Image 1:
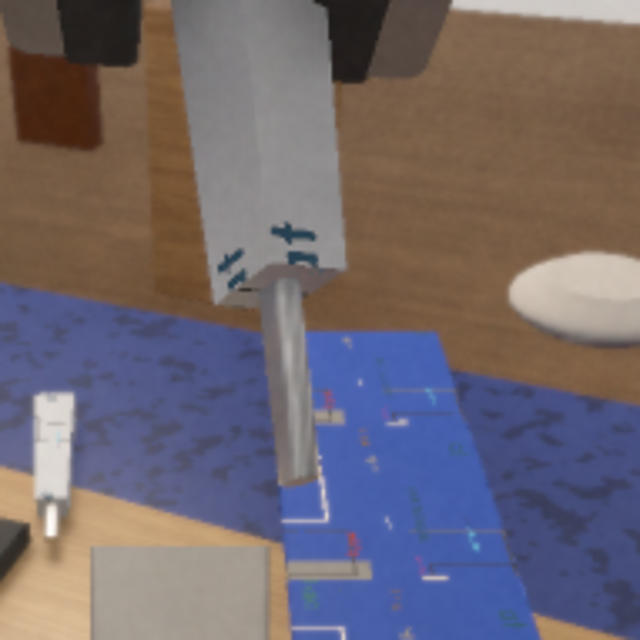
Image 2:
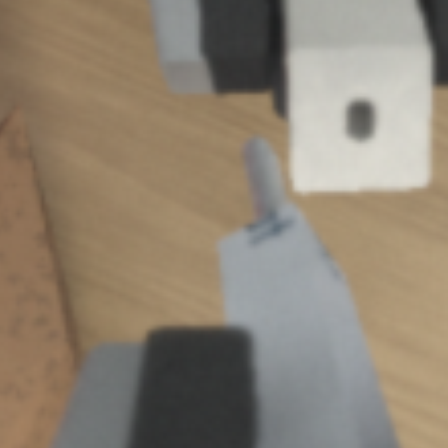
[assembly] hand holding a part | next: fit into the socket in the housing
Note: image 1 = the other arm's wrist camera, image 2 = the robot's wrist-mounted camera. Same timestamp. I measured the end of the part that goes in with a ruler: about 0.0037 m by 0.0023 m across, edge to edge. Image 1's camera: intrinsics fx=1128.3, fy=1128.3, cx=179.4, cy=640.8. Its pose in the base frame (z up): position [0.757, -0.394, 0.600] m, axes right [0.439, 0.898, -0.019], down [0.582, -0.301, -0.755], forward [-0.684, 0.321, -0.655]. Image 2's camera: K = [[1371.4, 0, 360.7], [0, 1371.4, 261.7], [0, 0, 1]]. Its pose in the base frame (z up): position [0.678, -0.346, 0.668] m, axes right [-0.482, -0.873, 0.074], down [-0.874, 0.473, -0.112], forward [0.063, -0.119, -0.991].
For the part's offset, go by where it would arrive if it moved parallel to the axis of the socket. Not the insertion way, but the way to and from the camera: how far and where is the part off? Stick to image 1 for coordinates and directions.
0.7 mm too far from the camera
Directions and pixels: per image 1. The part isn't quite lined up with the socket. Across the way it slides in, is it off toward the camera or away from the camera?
away
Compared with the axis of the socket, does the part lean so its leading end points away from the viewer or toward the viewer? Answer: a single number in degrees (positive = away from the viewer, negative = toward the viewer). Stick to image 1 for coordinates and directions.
-6
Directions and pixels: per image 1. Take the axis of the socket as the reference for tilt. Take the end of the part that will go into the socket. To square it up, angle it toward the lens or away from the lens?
Away from the lens
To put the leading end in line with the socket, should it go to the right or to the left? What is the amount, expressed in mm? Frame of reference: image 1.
left, 8.8 mm
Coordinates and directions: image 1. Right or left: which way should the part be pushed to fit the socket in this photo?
It should be pushed to the left.
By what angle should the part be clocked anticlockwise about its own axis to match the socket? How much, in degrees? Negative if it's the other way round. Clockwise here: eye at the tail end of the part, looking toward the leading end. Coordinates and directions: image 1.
-27
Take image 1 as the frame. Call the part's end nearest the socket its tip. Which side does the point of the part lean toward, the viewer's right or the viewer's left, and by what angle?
The viewer's right, 6°
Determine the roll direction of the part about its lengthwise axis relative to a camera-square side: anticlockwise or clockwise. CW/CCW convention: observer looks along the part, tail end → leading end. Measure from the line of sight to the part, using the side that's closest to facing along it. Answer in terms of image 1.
anticlockwise
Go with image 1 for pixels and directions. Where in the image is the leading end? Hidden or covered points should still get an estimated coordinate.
(300, 481)
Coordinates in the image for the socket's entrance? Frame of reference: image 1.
(179, 549)
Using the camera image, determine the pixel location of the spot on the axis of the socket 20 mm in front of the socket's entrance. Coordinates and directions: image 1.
(179, 273)
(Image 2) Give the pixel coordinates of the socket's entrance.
(360, 121)
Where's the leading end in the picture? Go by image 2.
(259, 153)
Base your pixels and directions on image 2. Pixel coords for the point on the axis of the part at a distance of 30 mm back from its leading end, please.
(312, 397)
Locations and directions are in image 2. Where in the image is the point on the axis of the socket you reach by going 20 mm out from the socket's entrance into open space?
(380, 238)
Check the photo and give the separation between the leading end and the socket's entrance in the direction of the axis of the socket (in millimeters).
5.0 mm
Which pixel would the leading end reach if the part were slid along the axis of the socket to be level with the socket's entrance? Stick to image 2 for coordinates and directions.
(258, 127)
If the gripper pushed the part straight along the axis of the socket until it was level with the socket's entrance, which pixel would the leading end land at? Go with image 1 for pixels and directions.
(299, 550)
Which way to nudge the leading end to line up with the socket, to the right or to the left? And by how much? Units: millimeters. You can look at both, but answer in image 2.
right, 8.8 mm
